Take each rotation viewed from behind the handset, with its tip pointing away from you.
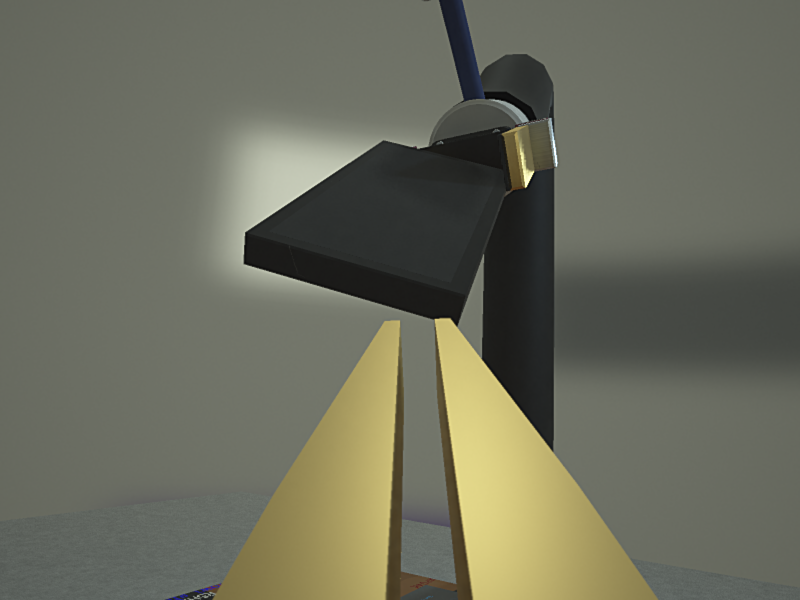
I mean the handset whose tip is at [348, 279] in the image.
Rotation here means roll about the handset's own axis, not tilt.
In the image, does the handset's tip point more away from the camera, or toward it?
toward
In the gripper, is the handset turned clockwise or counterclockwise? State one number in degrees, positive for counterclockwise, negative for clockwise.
25
